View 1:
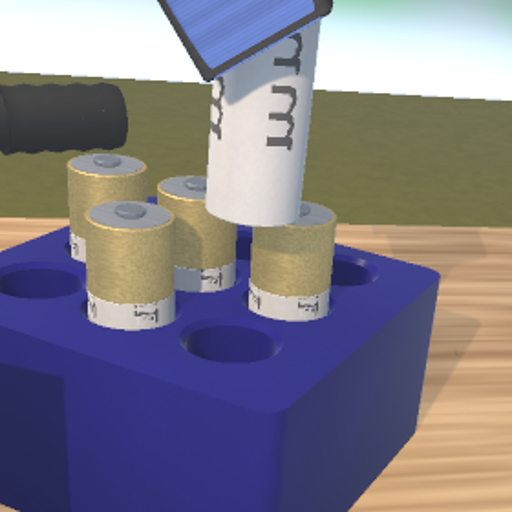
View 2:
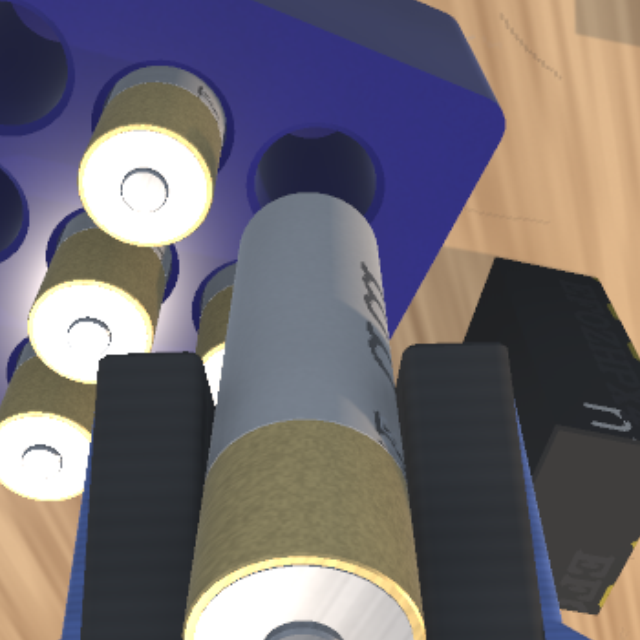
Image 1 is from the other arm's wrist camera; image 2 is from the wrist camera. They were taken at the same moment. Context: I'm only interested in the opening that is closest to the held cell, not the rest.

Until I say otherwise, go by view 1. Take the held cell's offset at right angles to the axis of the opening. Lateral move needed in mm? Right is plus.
-3.0 mm
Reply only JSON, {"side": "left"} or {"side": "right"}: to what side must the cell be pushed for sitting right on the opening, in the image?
{"side": "left"}
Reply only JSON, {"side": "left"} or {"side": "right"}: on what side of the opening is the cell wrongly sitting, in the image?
{"side": "right"}
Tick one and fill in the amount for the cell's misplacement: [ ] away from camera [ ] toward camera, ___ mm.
Away from camera, 1.1 mm
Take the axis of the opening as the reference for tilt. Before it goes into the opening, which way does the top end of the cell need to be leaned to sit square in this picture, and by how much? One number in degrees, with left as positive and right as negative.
2°
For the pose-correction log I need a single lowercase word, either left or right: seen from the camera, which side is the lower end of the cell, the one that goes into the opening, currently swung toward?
left
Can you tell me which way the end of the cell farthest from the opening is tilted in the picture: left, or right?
Right
